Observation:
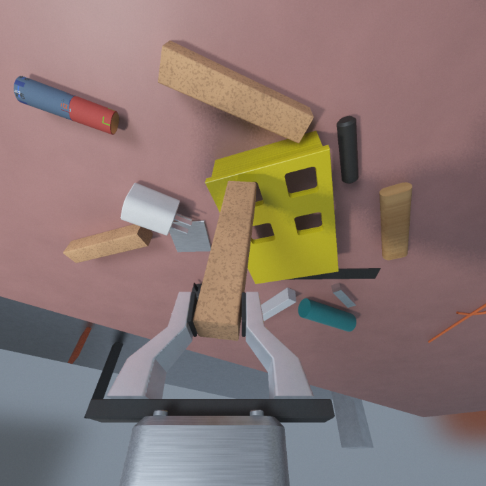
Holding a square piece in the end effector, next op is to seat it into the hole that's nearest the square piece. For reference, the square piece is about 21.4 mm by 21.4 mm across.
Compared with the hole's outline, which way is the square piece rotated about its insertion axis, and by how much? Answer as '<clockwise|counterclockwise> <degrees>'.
clockwise 18

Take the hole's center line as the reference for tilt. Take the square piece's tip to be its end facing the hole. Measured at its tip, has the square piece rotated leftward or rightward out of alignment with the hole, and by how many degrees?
Rightward, 4°

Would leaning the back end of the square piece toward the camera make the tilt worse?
No

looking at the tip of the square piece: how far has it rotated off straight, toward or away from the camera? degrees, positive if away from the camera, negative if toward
-3°

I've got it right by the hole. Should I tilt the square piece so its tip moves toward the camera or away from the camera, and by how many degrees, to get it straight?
Tip away from the camera, 3°

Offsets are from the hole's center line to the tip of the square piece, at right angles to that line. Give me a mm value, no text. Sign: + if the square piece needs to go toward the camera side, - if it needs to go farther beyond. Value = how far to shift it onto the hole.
-12.6

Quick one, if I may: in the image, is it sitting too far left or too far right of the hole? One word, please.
left

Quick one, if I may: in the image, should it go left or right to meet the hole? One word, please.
right
